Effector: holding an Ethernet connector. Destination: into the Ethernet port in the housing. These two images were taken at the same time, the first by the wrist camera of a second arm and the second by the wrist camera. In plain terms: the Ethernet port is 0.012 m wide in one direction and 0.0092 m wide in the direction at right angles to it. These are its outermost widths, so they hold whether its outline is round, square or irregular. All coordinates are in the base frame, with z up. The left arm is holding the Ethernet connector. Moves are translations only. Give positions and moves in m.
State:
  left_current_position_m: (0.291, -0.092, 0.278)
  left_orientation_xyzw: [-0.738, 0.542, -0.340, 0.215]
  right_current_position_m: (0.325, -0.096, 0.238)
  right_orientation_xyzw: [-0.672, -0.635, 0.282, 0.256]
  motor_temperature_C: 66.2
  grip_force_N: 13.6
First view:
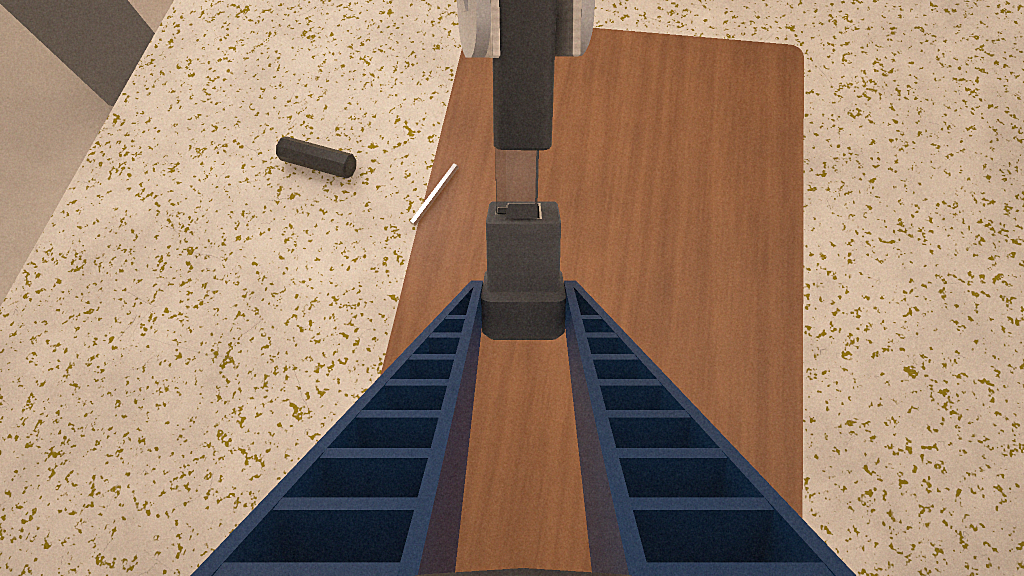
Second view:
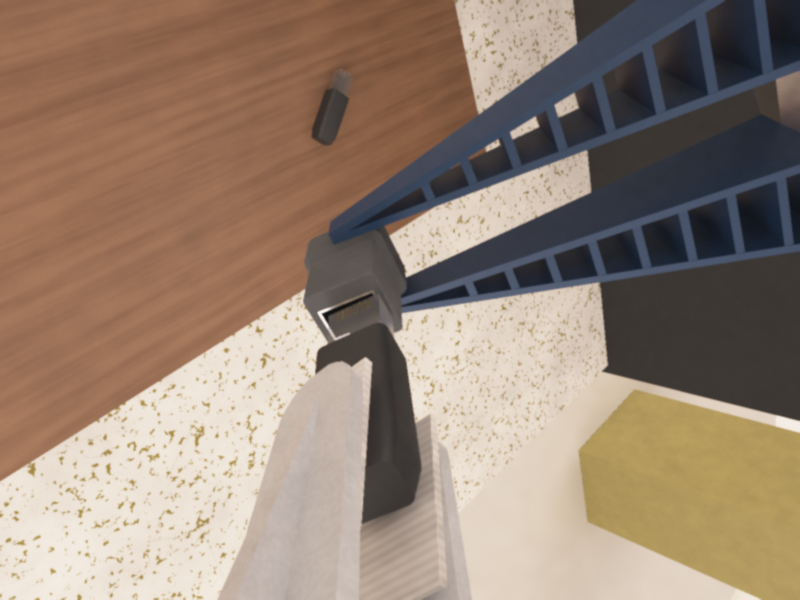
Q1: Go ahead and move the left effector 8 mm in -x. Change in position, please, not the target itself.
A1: (-0.008, 0.000, 0.000)
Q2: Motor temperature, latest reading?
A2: 66.2 C
